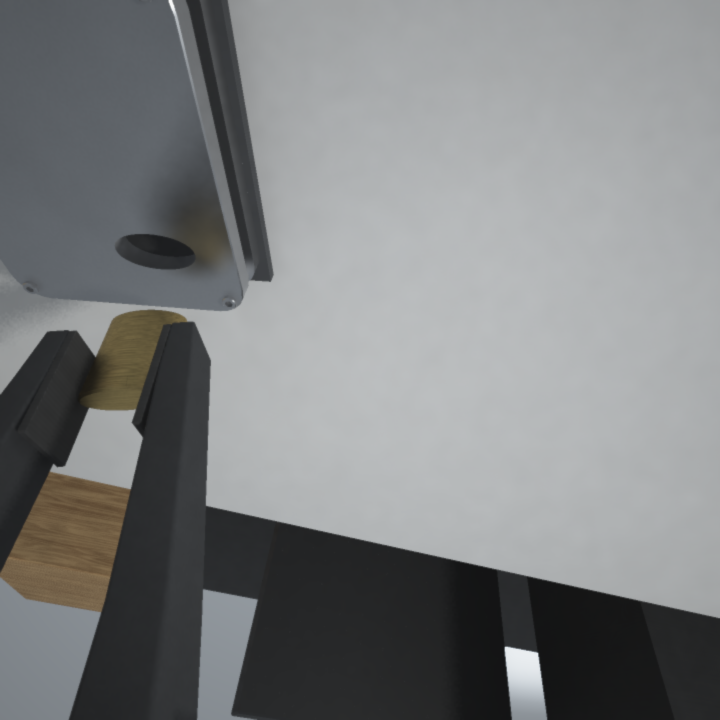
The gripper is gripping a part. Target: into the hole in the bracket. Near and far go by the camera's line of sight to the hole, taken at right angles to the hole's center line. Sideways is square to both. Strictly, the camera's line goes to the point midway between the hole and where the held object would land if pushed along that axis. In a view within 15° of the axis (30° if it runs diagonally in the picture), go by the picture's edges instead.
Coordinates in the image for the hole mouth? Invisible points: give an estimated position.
(155, 252)
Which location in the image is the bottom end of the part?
(150, 320)
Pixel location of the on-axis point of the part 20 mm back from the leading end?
(133, 367)
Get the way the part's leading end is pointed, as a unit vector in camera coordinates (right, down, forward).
[-0.07, -0.75, 0.66]
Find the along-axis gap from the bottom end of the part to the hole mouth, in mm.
16
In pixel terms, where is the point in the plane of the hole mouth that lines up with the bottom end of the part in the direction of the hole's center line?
(169, 288)
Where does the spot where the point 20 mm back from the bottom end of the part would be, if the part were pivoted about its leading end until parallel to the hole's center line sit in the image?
(121, 366)
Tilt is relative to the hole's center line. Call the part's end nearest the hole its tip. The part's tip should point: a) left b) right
b
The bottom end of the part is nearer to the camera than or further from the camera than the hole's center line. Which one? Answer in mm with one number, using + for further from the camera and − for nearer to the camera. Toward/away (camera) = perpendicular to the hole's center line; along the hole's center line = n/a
11
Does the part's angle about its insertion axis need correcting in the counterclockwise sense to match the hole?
No.
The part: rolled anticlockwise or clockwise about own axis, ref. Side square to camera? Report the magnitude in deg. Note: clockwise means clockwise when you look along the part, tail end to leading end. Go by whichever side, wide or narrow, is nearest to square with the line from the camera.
33 deg anticlockwise
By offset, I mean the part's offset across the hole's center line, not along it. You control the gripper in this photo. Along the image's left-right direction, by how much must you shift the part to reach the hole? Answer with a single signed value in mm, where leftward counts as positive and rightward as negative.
+10 mm
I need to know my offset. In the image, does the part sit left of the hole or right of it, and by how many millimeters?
Right of it, 10 mm
